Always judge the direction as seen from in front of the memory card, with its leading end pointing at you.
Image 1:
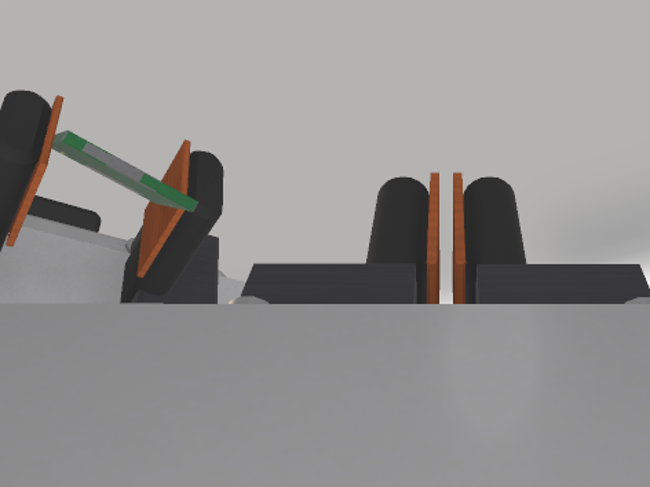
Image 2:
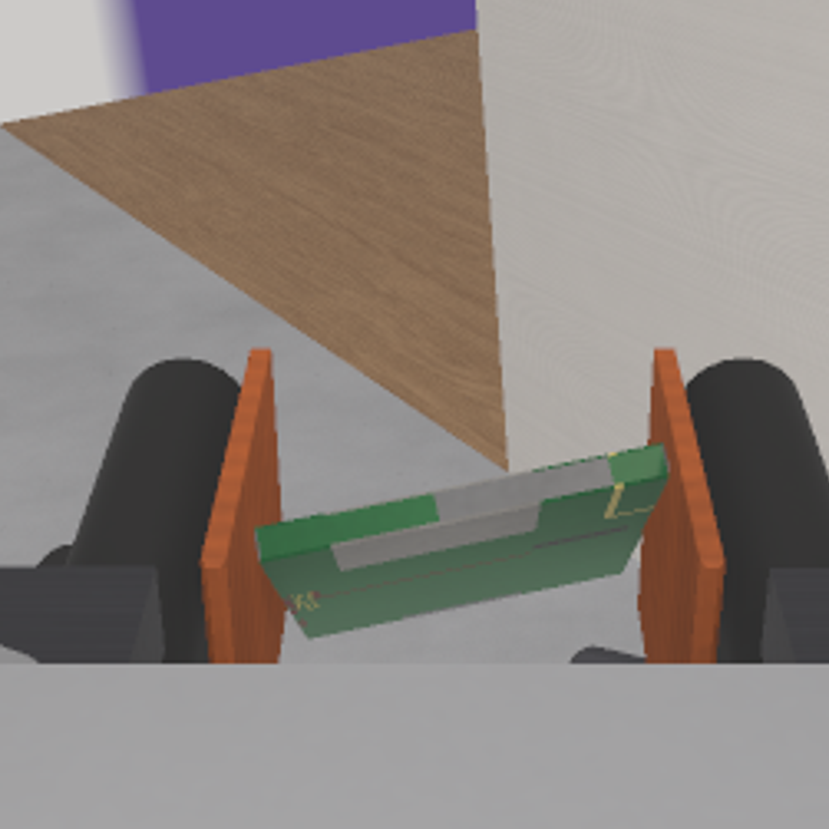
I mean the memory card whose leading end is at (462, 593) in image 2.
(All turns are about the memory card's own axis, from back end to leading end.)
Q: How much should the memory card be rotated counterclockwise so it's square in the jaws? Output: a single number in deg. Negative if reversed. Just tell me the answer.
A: 12

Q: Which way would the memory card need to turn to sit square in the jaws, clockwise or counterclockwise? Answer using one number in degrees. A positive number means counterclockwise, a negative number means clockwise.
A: 12
